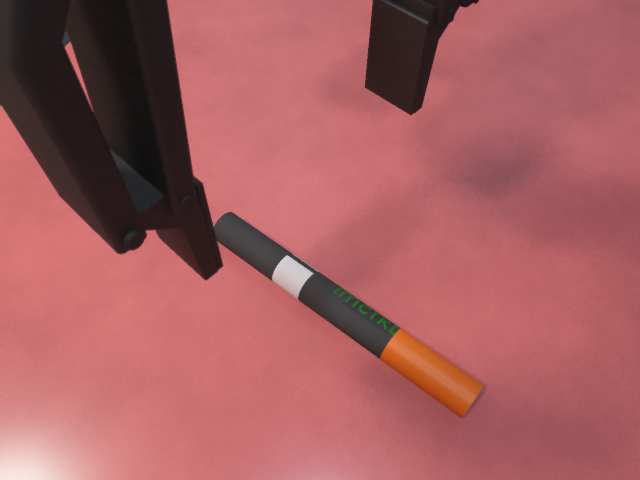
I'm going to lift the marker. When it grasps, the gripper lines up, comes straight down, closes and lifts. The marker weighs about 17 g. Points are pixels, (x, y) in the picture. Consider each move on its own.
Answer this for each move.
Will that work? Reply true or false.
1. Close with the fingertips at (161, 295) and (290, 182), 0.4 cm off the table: true
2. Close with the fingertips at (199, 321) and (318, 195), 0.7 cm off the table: true
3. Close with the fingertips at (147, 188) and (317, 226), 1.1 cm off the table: false
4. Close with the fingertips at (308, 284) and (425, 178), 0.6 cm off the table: false
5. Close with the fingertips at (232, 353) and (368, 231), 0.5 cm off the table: true
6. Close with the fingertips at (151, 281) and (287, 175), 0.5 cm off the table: true
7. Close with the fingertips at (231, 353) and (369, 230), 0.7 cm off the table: true
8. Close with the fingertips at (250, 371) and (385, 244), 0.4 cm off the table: true
